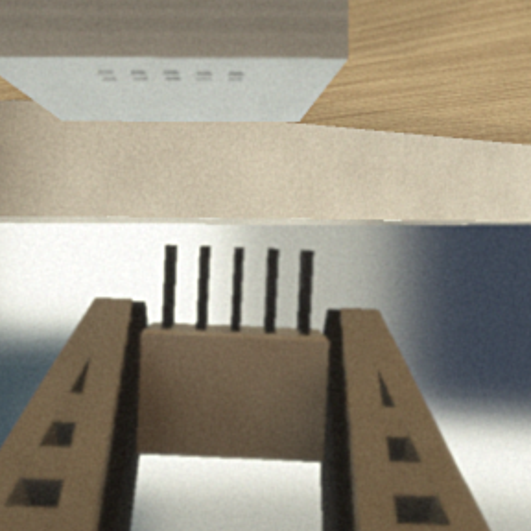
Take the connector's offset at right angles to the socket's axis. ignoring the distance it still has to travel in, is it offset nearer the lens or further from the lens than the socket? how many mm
nearer the lens, 5.6 mm

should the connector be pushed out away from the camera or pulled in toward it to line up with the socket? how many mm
pushed out away from the camera, 5.6 mm

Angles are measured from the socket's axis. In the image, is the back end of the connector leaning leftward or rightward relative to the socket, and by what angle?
Leftward, 3°

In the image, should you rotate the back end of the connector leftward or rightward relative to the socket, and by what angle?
Rightward, 3°

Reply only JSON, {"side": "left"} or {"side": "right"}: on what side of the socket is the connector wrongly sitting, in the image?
{"side": "right"}

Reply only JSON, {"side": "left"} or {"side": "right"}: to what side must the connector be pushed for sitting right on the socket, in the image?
{"side": "left"}
